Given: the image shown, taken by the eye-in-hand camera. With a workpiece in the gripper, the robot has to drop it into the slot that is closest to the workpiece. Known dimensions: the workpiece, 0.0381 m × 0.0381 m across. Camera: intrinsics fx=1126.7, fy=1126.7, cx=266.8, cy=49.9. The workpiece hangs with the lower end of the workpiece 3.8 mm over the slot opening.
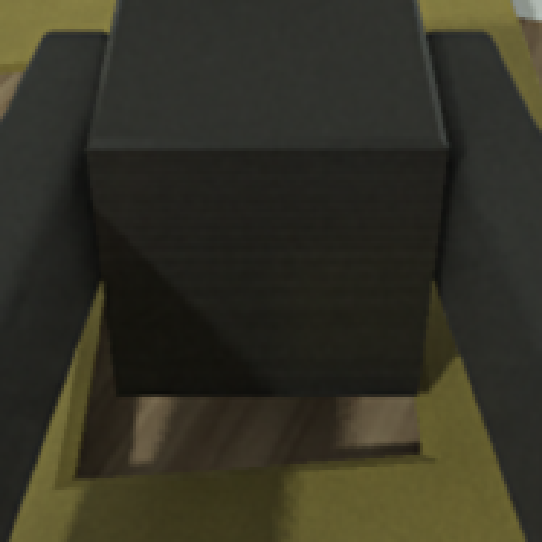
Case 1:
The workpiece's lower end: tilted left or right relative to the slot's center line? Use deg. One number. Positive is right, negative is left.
-7

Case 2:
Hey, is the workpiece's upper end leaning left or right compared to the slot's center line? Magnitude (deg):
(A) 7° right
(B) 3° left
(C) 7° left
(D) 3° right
A

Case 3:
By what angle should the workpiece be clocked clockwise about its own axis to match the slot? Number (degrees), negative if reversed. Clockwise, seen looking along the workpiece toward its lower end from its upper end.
0
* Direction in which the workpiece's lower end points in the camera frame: [0.00, 0.81, 0.58]
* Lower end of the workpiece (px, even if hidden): [267, 288]

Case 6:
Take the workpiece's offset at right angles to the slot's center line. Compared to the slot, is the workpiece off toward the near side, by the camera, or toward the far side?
Toward the far side, 2.7 mm.

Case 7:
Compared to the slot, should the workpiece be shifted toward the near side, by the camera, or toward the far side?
Toward the near side, 2.7 mm.
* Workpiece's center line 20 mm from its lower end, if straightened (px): [248, 180]
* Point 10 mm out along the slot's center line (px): [238, 275]
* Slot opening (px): [247, 326]

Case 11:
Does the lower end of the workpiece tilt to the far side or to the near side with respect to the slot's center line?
Far side
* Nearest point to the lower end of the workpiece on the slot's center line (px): [244, 307]
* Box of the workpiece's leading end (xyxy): [124, 199, 410, 396]
